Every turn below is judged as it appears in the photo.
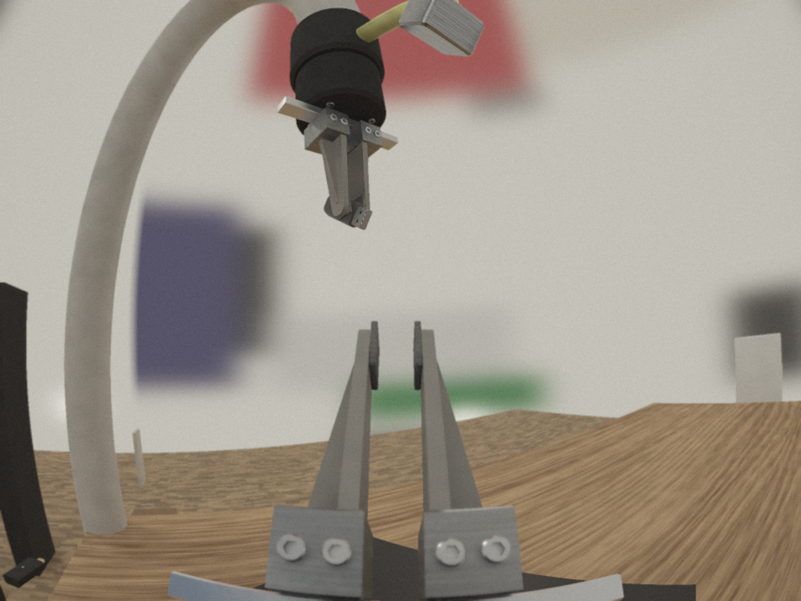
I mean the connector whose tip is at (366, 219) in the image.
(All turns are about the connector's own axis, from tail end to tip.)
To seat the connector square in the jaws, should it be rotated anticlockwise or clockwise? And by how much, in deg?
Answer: Anticlockwise, 6°
